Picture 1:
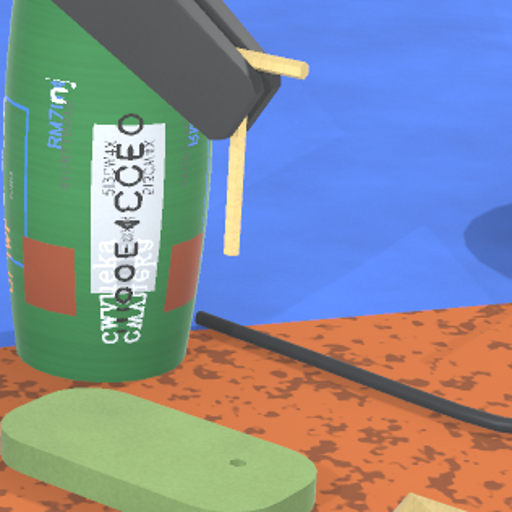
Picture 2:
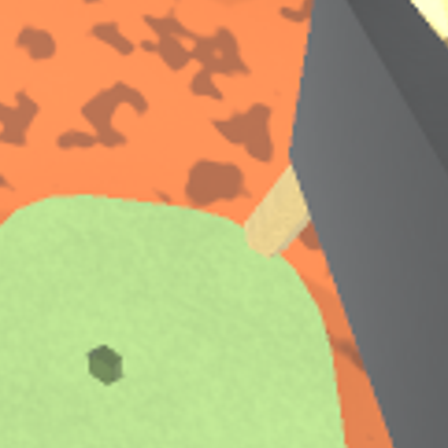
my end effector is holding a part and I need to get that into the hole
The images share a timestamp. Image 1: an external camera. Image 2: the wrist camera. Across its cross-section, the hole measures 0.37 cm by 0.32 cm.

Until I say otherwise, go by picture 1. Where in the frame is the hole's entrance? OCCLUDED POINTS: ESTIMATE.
(238, 462)
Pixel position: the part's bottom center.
(231, 253)
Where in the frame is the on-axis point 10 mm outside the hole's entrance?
(240, 416)
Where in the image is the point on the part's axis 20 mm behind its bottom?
(237, 150)
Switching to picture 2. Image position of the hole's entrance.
(105, 364)
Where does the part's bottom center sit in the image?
(264, 237)
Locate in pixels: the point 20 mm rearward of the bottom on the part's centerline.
(346, 134)
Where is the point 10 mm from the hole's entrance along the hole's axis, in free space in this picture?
(129, 331)
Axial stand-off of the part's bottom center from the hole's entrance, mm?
43.2 mm
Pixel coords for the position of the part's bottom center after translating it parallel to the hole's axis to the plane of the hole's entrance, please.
(135, 399)
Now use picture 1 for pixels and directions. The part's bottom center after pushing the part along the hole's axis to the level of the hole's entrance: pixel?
(219, 463)
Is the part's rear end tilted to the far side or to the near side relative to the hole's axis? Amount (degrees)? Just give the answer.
0°
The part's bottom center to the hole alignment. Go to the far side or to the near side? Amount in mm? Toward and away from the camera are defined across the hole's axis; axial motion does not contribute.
0.6 mm to the far side
